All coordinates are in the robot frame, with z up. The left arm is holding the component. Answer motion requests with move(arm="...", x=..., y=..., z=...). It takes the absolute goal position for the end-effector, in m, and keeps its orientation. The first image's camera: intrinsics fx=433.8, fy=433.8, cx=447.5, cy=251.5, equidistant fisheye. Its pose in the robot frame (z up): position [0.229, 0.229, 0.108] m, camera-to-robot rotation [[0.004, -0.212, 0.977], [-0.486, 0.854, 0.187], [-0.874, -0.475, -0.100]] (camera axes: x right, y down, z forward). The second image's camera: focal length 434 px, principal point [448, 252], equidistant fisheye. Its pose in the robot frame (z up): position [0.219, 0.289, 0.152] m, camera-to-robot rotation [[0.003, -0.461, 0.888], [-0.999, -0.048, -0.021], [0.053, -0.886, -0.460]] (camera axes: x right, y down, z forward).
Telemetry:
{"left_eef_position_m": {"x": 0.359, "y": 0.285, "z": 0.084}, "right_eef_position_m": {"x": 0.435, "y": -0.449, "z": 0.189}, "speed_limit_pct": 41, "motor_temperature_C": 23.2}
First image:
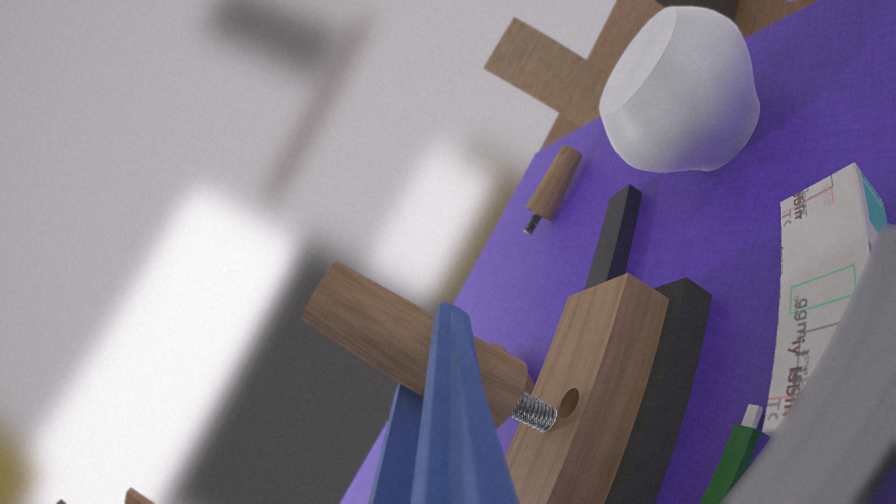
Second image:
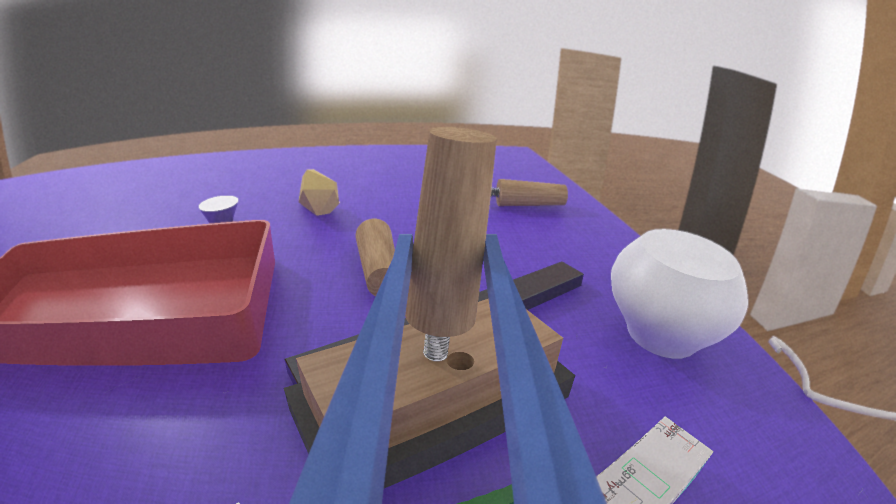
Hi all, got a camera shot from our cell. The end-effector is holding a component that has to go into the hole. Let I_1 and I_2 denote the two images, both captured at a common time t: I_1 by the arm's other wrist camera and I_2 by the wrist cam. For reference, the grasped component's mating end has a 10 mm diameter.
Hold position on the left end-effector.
move(arm="left", x=0.359, y=0.285, z=0.084)
